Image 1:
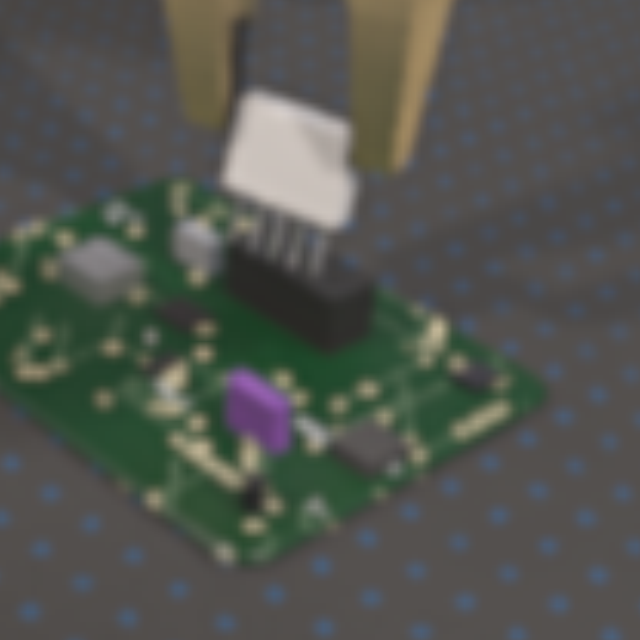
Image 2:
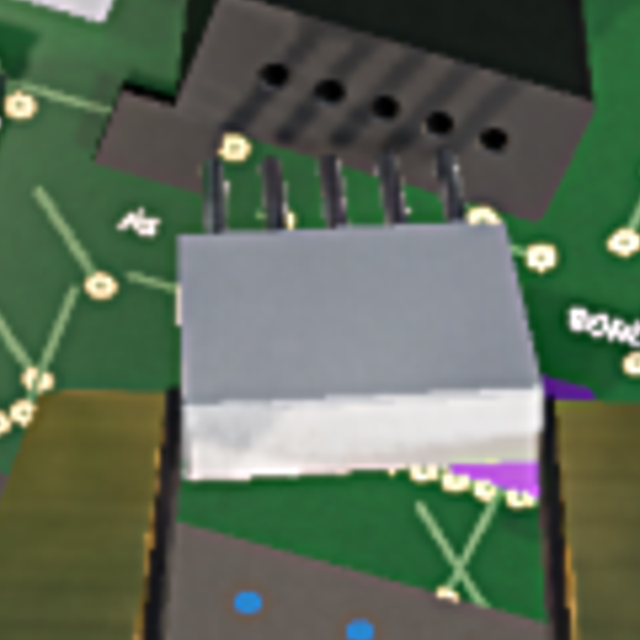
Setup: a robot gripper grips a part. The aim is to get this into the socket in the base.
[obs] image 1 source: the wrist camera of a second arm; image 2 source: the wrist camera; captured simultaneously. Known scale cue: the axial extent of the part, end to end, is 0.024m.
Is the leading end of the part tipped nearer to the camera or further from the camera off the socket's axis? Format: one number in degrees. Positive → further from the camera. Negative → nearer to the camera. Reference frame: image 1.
-4

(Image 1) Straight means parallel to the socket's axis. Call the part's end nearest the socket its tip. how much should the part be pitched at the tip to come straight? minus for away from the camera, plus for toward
-4°

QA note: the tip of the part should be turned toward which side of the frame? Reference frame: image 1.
Right

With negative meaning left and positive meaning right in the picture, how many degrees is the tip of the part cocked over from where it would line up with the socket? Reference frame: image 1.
-8°

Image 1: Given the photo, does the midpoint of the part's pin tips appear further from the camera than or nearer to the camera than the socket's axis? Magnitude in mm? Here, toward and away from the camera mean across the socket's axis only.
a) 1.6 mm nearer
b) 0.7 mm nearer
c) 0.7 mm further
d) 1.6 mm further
a

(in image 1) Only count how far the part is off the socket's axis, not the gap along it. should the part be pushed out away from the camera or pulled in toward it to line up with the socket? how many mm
pushed out away from the camera, 1.6 mm

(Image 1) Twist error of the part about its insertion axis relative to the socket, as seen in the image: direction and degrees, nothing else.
counterclockwise 19°

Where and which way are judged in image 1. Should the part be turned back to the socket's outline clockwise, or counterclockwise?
clockwise
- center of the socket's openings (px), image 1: (301, 258)
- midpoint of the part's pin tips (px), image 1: (272, 256)
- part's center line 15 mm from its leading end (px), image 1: (292, 167)
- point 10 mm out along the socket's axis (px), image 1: (305, 200)
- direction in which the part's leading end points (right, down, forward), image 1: [-0.21, 0.89, 0.40]
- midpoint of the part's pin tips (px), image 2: (328, 163)
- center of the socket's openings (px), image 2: (384, 109)
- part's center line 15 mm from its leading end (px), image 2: (350, 327)
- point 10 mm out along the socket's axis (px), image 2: (384, 229)
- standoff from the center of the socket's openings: 0.9 mm
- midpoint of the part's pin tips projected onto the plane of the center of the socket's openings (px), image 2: (329, 152)
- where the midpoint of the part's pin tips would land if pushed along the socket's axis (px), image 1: (272, 261)

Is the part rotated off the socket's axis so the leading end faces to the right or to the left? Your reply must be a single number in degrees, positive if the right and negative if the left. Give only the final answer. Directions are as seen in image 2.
-6

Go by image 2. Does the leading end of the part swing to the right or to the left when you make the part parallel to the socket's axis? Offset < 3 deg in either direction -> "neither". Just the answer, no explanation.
right
